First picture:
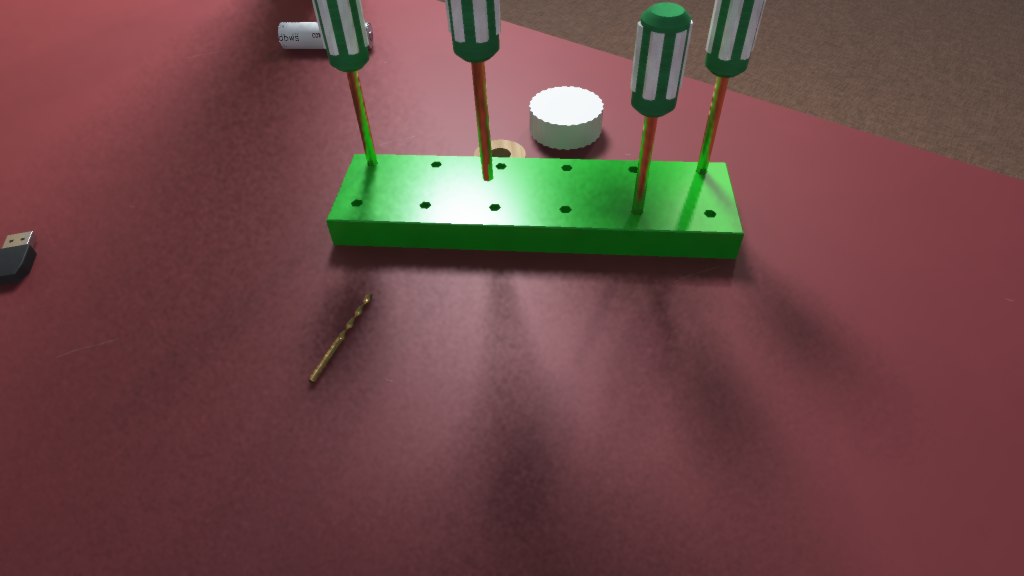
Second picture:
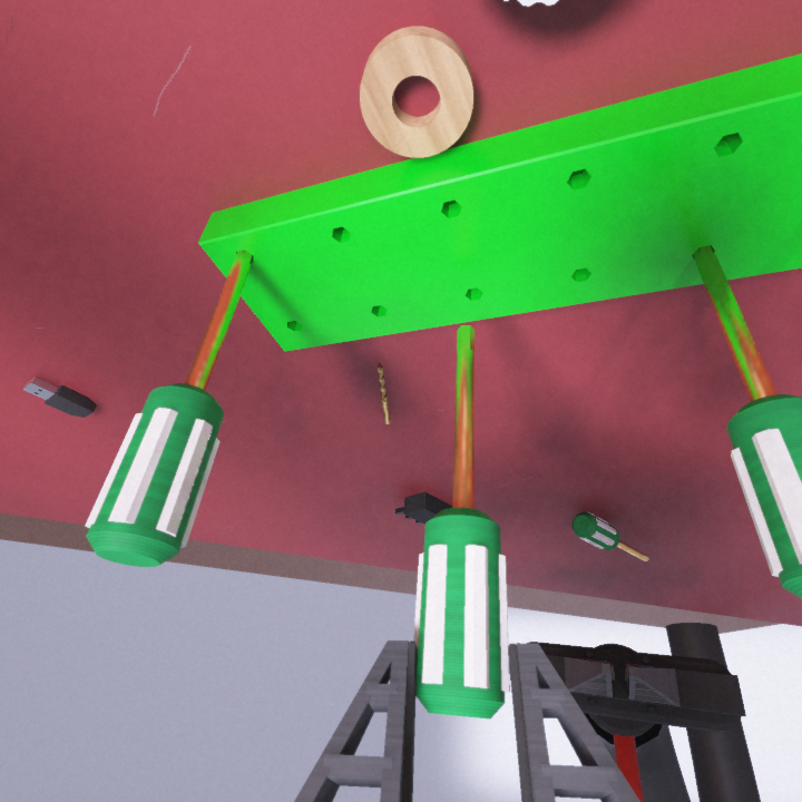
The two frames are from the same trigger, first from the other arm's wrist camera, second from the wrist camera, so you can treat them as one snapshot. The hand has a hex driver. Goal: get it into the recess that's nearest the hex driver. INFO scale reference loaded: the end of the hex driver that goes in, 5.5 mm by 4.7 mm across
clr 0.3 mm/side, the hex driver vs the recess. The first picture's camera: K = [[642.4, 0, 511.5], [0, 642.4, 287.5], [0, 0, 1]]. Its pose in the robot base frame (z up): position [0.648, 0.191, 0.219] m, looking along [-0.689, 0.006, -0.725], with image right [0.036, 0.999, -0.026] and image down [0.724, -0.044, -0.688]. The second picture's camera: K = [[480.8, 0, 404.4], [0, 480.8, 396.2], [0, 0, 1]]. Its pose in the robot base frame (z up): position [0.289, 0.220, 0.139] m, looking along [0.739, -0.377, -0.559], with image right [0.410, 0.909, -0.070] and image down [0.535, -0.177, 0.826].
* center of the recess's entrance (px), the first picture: (494, 207)
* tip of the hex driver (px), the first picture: (488, 178)
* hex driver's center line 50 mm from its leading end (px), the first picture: (479, 82)
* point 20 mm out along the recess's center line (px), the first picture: (492, 174)
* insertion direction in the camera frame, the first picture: [0.03, 0.69, 0.73]
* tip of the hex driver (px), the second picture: (465, 329)
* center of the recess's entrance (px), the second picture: (474, 294)
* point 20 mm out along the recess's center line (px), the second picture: (474, 338)
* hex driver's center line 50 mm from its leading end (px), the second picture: (463, 471)
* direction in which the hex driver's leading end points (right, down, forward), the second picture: [0.08, -0.84, 0.54]
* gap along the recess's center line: 16.5 mm
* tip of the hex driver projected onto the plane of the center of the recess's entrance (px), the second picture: (465, 293)
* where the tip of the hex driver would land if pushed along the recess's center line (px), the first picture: (489, 205)
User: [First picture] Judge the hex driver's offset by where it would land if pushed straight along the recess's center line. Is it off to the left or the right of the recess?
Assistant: left
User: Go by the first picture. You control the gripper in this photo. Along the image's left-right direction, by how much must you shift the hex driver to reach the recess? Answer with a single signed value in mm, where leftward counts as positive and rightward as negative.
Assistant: -2.4 mm
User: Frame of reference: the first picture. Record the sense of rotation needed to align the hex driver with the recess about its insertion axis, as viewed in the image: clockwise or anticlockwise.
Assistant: anticlockwise
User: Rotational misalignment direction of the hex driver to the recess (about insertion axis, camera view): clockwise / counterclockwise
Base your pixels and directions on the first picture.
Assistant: clockwise
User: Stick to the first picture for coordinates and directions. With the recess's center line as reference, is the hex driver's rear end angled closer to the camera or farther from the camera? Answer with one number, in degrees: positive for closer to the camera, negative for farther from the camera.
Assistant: 1
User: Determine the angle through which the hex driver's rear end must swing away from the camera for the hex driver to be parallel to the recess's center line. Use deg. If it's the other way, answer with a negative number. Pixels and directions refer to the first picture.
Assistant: 1
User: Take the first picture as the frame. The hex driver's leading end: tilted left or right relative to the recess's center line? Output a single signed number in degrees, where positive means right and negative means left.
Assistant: 1
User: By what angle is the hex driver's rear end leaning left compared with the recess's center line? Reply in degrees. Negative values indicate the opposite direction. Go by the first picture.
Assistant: 1
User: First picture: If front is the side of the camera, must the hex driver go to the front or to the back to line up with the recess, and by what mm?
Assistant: To the front, 1.5 mm.
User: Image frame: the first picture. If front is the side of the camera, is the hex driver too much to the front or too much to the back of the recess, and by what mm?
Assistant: Too much to the back, 1.5 mm.
